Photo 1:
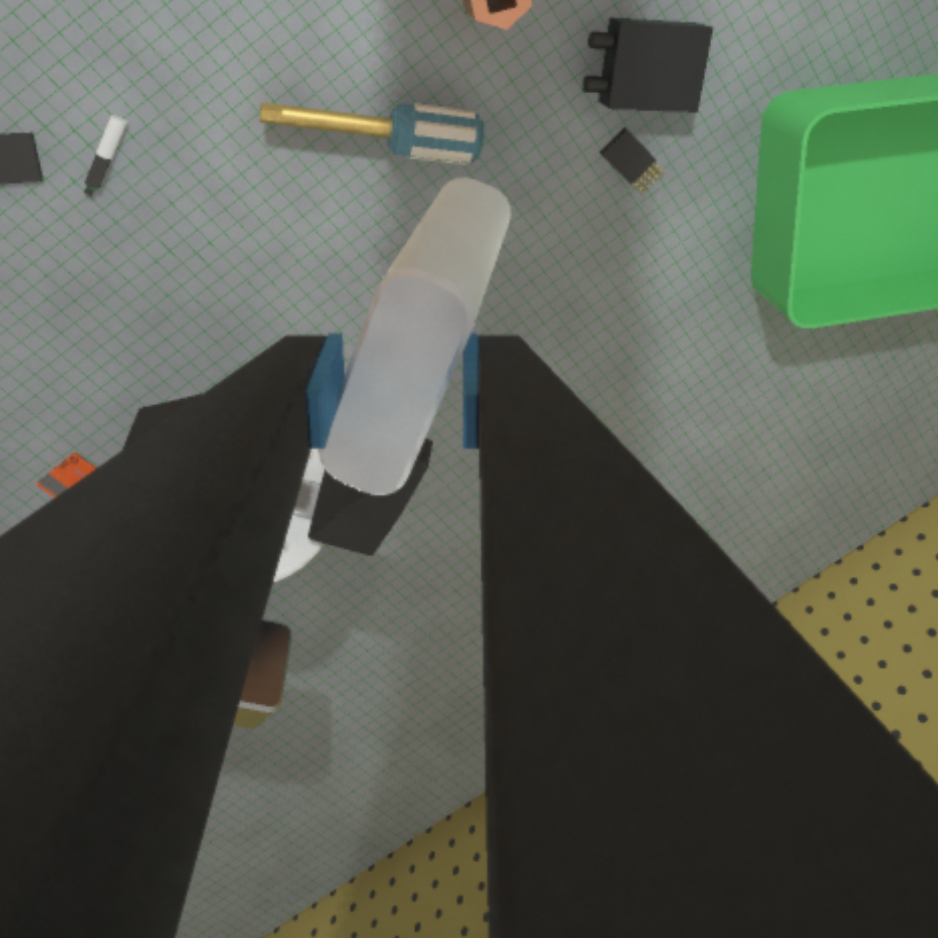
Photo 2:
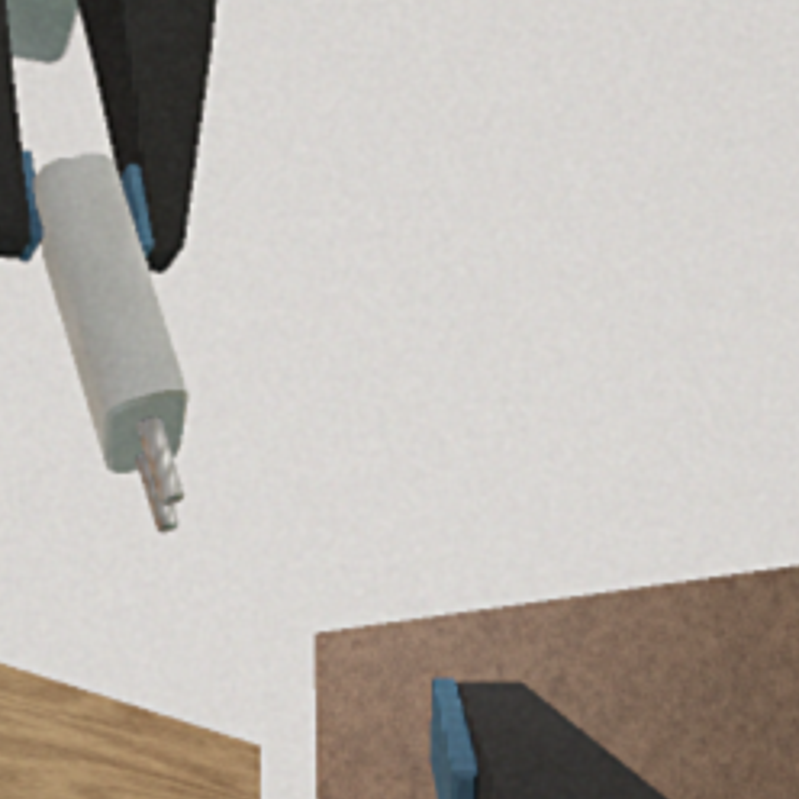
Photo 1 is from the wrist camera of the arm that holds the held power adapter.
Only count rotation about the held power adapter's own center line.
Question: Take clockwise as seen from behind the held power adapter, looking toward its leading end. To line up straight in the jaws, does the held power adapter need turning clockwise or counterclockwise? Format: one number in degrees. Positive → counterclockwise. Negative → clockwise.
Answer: 21
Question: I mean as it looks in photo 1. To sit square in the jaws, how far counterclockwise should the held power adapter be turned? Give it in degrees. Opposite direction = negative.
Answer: 21
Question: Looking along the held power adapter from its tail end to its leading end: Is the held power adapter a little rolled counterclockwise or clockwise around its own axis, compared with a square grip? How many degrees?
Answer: clockwise, 21 deg
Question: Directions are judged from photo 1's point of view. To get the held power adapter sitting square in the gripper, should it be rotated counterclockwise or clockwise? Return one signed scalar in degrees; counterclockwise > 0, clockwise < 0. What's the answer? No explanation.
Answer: 21
